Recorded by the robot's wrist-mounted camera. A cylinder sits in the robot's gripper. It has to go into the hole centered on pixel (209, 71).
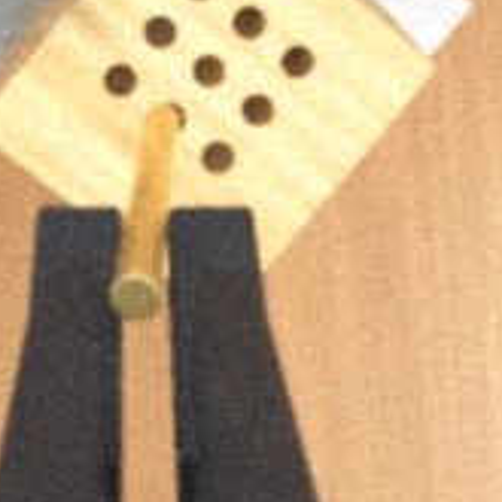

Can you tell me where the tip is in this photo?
(161, 119)

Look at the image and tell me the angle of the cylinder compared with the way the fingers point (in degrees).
21

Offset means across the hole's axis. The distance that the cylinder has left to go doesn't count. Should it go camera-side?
Yes.

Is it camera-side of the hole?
No.

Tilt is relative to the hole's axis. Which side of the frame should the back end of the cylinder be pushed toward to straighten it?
Right

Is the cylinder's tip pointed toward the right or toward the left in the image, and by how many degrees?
Toward the right, 3°

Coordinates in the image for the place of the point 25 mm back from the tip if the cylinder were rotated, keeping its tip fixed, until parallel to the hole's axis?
(168, 189)

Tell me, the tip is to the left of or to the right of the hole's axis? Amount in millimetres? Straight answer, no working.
6.8 mm left

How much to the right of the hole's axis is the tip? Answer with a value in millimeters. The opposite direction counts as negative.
-6.8

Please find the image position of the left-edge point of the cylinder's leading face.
(145, 121)

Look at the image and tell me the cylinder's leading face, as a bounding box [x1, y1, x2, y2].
[144, 102, 178, 135]

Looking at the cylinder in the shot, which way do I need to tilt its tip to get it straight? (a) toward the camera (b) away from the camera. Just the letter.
a

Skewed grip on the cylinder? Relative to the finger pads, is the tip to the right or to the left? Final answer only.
Right

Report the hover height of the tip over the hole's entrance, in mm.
10.5

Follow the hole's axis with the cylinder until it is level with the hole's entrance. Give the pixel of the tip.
(159, 95)
